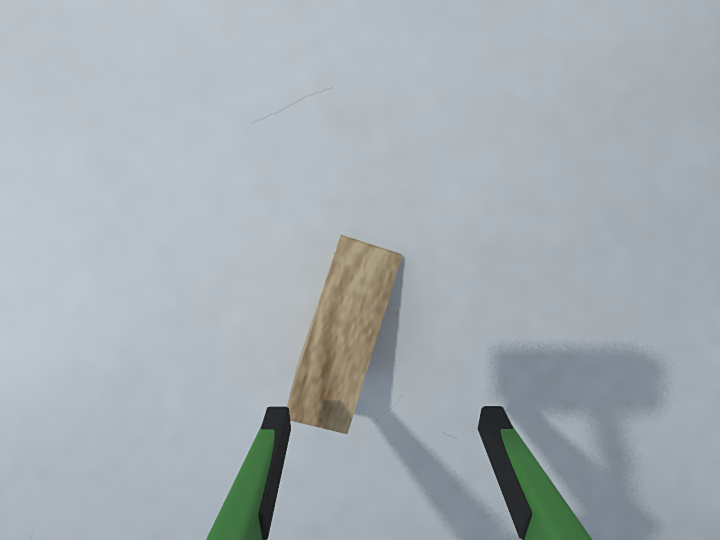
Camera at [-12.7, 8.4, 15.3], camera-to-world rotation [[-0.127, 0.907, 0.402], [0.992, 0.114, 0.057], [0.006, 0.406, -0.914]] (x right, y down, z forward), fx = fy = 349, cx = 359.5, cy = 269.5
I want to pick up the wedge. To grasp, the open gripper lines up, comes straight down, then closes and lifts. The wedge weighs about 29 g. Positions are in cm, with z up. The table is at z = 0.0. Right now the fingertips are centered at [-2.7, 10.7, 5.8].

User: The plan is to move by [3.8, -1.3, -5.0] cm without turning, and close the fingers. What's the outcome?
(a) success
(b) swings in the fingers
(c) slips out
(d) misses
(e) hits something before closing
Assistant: c

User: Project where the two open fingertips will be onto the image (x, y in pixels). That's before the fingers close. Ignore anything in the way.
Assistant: [278, 394] and [407, 394]
